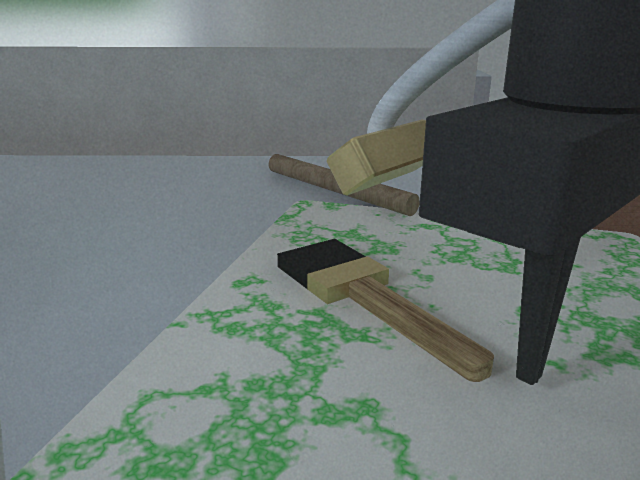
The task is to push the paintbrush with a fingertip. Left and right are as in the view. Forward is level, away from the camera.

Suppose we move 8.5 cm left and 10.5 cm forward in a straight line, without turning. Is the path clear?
No.
